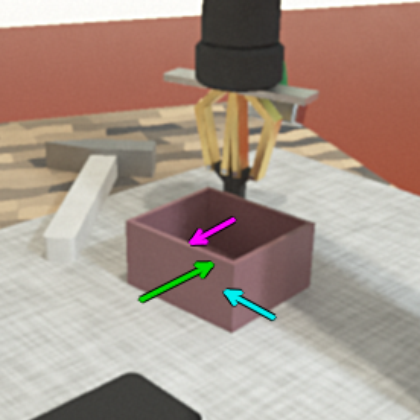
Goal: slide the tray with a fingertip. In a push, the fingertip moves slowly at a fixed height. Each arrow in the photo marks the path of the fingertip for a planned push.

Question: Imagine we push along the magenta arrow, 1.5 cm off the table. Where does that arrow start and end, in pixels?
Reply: From [233, 219] to [192, 242]

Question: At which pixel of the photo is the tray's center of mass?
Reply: [219, 261]

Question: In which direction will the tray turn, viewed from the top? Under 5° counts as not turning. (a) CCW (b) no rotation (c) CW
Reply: a
